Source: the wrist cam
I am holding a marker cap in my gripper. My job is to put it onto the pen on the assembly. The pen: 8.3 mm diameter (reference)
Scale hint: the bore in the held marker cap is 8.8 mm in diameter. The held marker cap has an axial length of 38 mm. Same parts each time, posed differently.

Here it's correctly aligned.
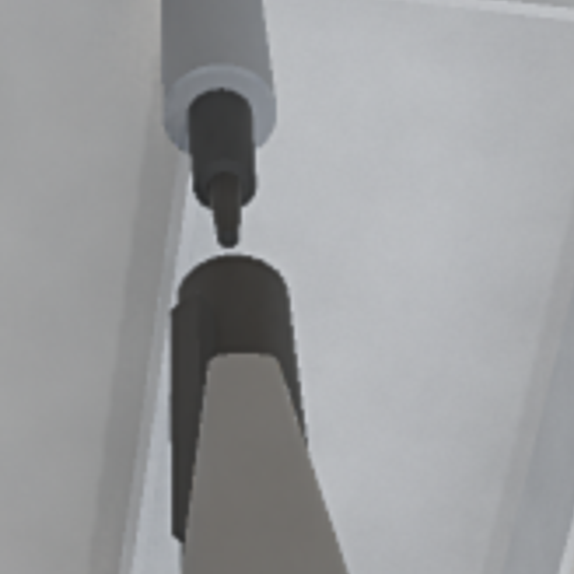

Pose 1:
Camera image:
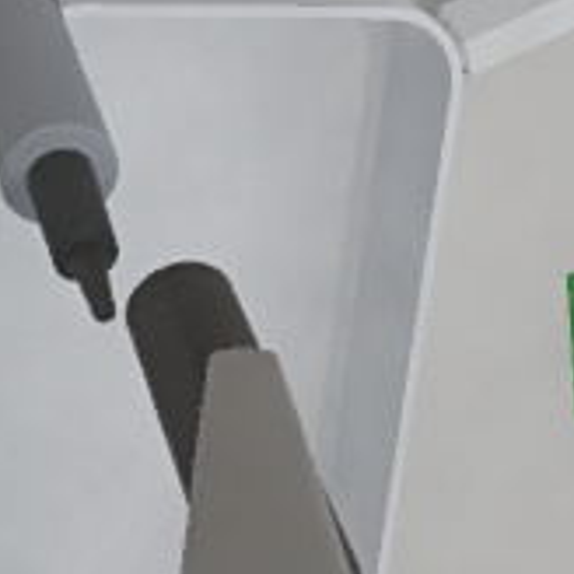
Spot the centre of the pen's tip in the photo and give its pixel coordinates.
(104,313)

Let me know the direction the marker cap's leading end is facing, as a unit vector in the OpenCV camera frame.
[-0.23, -0.48, 0.85]

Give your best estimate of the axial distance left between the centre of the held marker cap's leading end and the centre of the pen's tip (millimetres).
0.9 mm

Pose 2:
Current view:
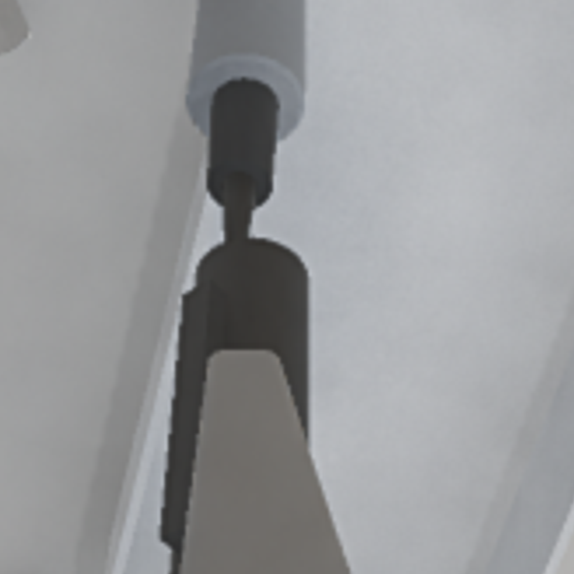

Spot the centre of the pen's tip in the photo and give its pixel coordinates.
(235,246)

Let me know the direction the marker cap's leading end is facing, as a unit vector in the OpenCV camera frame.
[0.08, -0.57, 0.82]

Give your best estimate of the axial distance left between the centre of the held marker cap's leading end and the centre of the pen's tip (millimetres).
5.9 mm

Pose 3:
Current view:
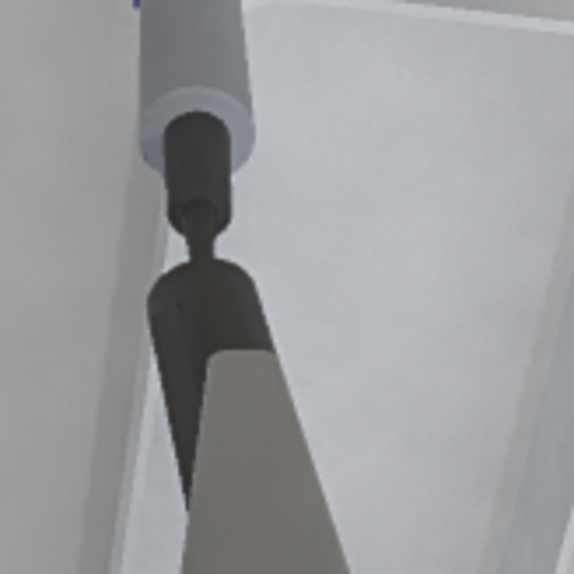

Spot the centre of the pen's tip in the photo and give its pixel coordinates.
(202,269)

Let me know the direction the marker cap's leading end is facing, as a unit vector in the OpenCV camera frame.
[-0.14, -0.49, 0.86]

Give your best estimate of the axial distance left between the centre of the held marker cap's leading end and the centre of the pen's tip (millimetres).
5.2 mm

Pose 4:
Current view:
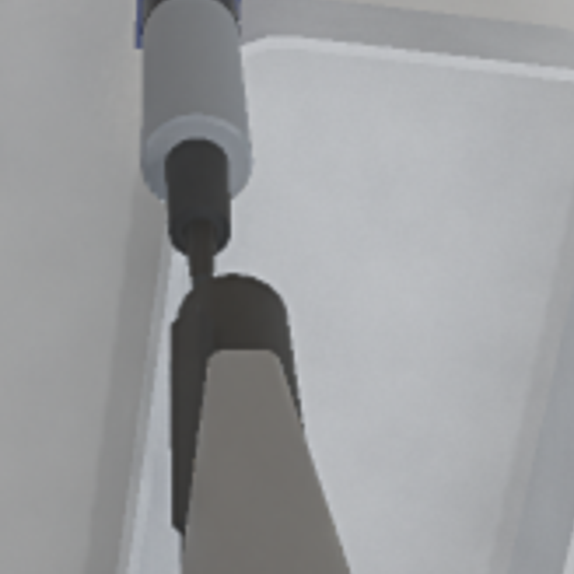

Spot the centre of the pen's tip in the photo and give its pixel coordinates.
(202,283)

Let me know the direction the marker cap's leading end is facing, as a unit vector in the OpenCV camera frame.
[0.00, -0.41, 0.91]

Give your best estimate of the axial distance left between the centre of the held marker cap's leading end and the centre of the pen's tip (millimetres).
10.7 mm

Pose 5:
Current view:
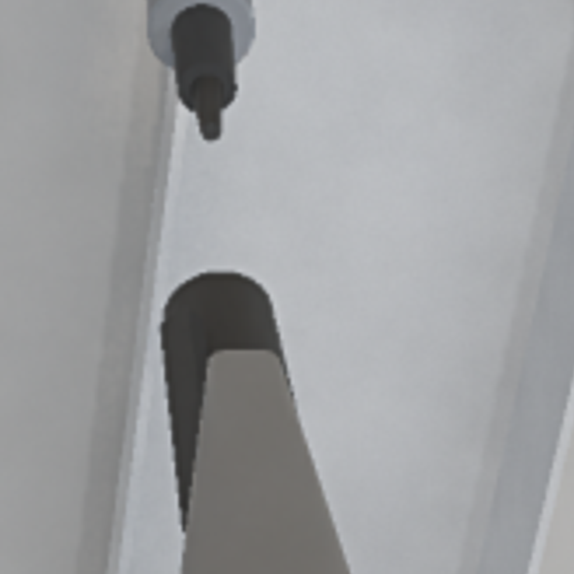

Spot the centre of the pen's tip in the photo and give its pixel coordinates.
(211,132)

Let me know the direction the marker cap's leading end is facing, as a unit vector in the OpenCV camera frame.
[-0.06, -0.42, 0.90]

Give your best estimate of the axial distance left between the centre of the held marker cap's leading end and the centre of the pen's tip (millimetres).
24.4 mm

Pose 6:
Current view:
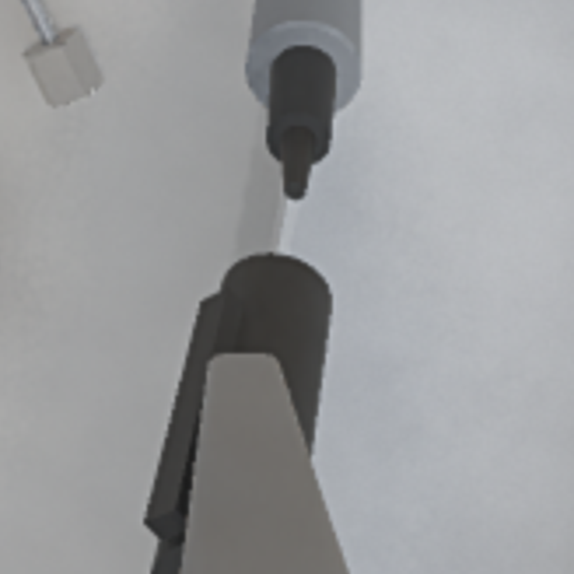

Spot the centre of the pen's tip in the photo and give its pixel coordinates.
(295,191)

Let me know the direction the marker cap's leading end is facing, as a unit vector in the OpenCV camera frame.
[0.19, -0.50, 0.84]

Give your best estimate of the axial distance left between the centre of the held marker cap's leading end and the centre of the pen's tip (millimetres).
12.1 mm
